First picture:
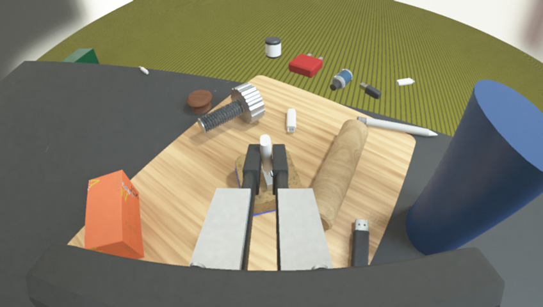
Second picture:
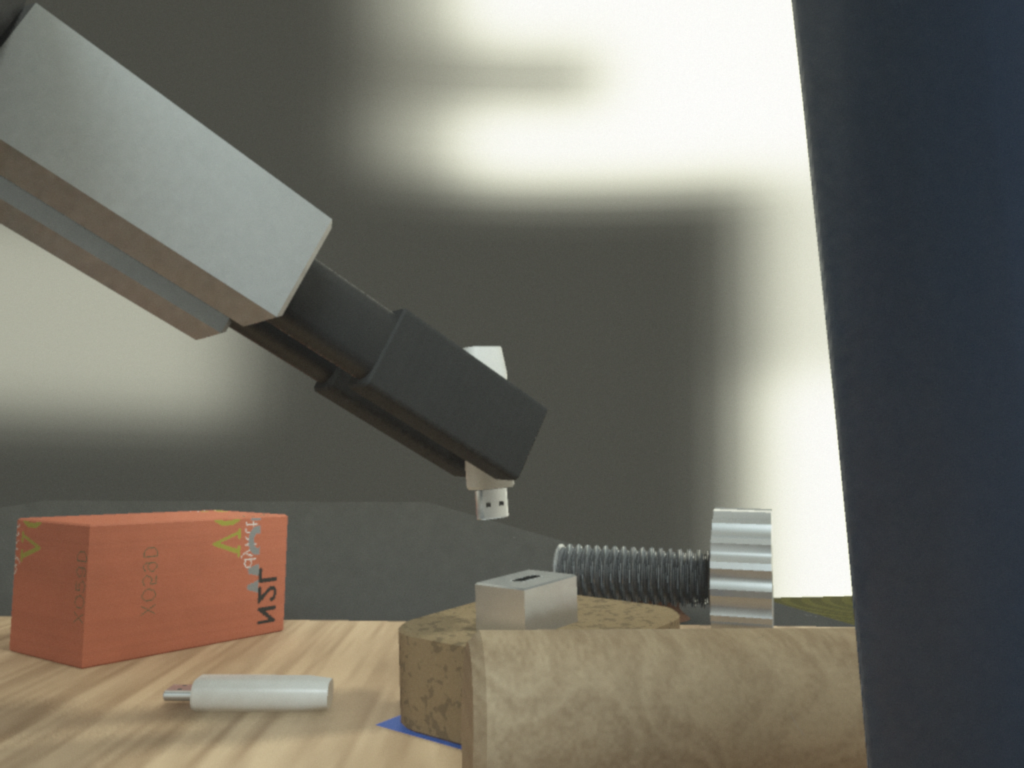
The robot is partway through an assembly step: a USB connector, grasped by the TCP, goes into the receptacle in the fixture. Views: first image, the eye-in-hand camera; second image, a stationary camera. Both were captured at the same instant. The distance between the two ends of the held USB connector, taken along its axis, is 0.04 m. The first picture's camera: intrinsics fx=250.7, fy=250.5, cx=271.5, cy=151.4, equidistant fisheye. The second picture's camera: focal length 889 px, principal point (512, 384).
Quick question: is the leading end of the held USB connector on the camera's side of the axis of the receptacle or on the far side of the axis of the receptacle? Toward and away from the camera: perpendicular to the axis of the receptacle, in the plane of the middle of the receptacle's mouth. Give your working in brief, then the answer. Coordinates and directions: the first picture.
The first picture: leading end at (268, 171), receptacle at (272, 173)
The second picture: leading end at (492, 518), receptacle at (526, 578)
Let g be the gap along the axis, d the offset away from the first picture's camera, and s the offset to the right in the first picture
s ≈ -3.1 mm
In the first picture it looks 1.8 mm out along the axis: 0.53 g + 0.85 d + 0.01 s = 1.8
In the second picture it looks 13.8 mm out along the axis: 0.98 g + 0.11 d - 0.14 s = 13.8
Solving: g = 14.4 mm, d = -6.8 mm
Final answer: Camera's side
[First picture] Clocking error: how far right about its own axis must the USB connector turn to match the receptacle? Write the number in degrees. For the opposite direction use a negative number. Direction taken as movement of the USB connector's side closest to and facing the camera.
16
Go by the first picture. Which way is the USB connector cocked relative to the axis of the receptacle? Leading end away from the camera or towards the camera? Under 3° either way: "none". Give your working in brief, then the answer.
If it were straight, the USB connector would be seen about 33° from end-on
It's seen about 32° from end-on
Its tail end leans 33 - 32 = 1° towards the camera, so its leading end points away from the camera
Final answer: none
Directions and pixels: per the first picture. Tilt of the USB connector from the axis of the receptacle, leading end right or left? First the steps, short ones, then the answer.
Leading end at (268, 171)
30 mm back along its center line: (265, 148)
If it were straight, that would be at (267, 148)
The difference has a component of 1.9 px left
At about 1.42 px/mm, that's 1.9 / 1.42 = 1.3 mm
Its tail end leans asin(1.3 / 30) = 2° that way, so its leading end points right
Final answer: Right
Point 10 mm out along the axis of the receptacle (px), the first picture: (272, 166)
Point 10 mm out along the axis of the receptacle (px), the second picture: (525, 535)
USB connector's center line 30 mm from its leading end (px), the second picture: (484, 389)
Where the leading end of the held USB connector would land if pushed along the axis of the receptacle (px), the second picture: (494, 580)
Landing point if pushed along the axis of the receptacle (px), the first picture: (268, 180)
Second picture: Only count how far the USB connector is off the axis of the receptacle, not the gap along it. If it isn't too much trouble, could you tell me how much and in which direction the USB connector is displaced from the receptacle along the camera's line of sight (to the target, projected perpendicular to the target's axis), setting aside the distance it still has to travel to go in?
1.5 mm toward the camera
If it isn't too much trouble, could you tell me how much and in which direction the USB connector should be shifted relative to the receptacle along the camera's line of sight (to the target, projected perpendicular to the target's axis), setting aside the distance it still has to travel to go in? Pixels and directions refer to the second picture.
1.5 mm away from the camera
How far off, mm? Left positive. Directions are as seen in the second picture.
7.4 mm
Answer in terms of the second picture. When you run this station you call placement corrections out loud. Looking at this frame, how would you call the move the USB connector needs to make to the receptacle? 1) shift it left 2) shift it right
2
